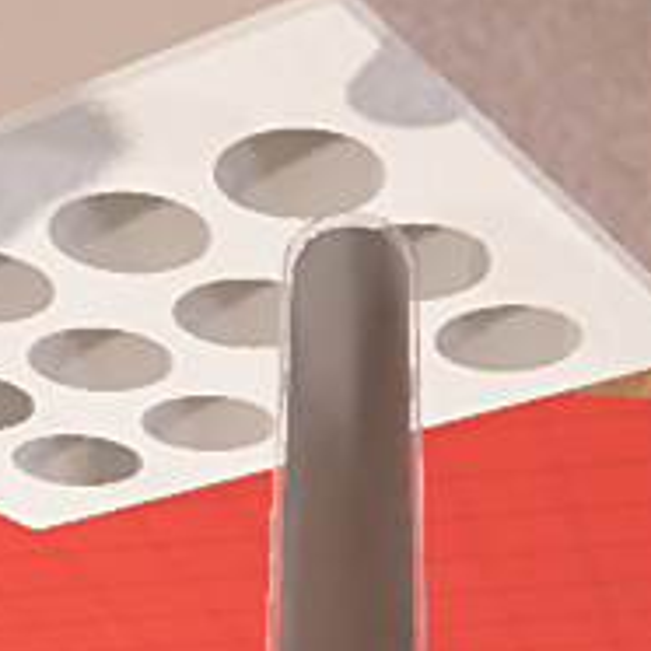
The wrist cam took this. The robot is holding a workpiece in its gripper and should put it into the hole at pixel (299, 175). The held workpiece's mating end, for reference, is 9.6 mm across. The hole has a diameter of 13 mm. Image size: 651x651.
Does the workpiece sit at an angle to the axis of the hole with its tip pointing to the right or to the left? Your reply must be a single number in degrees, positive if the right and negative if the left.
1

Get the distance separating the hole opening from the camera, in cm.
15.3 cm

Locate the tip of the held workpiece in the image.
(350, 255)

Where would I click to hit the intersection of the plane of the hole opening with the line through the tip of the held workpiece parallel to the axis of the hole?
(350, 143)

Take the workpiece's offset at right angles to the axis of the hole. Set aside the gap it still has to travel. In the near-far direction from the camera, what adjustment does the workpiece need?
Move it farther from the camera.

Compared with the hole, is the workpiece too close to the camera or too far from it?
Too close

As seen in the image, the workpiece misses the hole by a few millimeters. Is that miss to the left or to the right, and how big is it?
To the right, 4 mm

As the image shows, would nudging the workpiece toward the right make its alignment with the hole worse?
Yes

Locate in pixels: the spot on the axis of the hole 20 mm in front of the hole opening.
(297, 419)

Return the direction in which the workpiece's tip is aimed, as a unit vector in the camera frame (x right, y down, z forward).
[0.01, -0.77, 0.64]

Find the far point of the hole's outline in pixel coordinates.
(300, 219)

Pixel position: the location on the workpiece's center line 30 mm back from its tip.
(346, 601)

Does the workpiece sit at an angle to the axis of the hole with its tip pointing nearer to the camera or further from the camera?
Further

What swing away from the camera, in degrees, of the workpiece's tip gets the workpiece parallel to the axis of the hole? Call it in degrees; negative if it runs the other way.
-16
